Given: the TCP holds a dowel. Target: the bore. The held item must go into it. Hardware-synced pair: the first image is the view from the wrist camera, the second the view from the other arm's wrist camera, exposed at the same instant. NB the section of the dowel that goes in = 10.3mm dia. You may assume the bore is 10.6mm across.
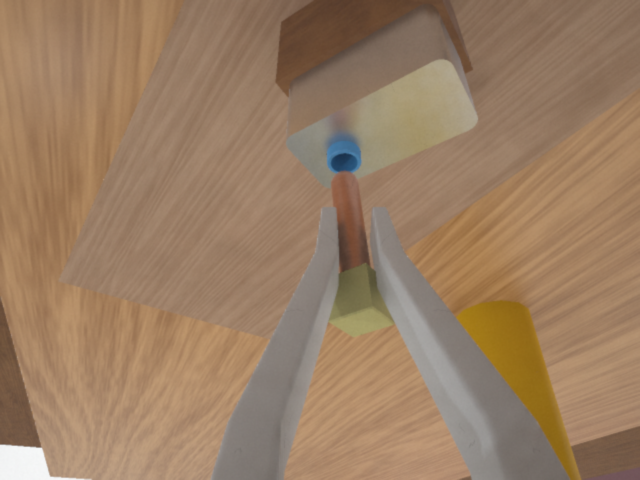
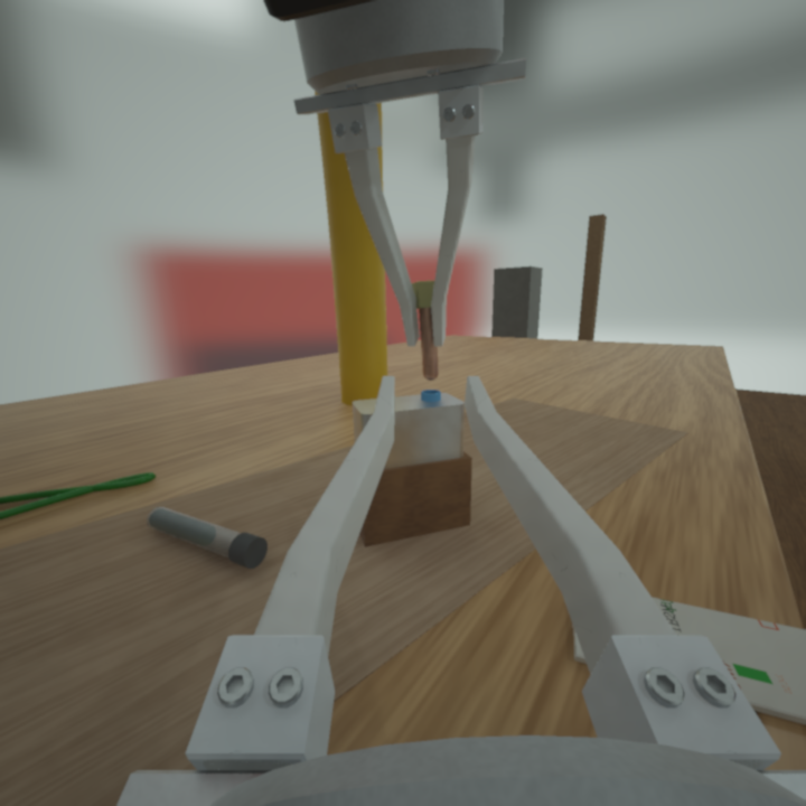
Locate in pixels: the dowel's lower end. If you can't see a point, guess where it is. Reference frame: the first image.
(343, 174)
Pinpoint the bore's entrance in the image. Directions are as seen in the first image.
(344, 163)
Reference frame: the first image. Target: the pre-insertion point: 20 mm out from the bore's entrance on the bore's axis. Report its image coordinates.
(345, 201)
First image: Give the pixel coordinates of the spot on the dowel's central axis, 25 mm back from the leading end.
(350, 227)
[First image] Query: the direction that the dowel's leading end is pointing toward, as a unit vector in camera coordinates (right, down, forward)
[-0.06, -0.82, 0.57]
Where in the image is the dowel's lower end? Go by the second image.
(431, 380)
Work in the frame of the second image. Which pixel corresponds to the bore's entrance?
(430, 391)
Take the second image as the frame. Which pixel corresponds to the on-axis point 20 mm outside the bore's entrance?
(430, 361)
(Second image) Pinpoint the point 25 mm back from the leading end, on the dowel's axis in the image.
(428, 341)
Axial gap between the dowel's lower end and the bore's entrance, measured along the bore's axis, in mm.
8 mm
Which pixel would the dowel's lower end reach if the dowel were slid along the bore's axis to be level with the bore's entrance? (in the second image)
(431, 392)
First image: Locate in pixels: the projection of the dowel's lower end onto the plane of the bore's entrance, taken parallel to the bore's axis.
(342, 159)
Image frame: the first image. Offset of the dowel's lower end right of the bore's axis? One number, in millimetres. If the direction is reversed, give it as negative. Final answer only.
0
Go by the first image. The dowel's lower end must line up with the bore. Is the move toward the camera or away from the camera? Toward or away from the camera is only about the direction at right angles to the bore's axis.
Away
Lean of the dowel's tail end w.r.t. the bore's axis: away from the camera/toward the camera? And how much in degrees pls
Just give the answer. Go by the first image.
Away, 2°
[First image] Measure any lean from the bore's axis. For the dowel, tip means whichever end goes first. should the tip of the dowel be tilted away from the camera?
yes
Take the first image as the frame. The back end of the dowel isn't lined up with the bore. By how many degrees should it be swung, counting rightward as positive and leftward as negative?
-4°
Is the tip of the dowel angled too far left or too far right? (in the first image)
Too far left
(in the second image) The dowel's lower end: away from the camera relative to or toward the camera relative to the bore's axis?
Toward
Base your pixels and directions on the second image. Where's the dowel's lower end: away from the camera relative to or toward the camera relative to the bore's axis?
Toward
